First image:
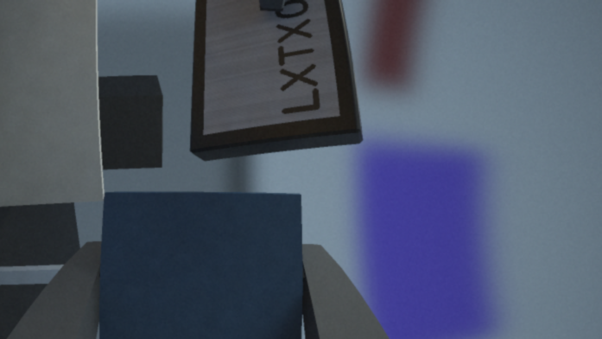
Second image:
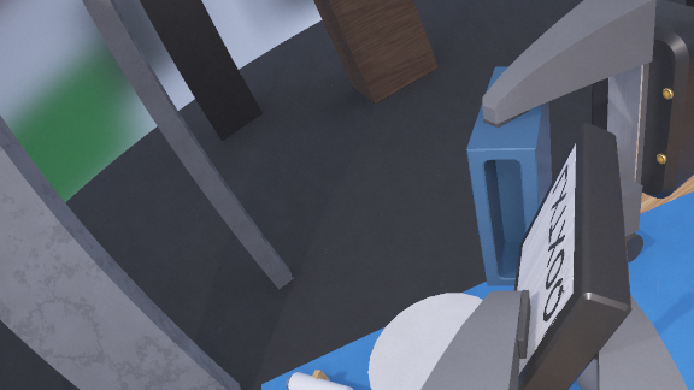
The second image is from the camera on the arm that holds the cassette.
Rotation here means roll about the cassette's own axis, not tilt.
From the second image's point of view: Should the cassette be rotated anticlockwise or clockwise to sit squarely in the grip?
Anticlockwise

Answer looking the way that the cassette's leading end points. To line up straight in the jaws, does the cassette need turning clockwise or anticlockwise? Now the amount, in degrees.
Anticlockwise, 25 deg

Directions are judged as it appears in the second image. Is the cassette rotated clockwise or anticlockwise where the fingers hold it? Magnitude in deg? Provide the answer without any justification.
Clockwise, 25 deg

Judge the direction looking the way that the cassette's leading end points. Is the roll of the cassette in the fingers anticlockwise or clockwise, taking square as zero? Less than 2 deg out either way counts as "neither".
Clockwise
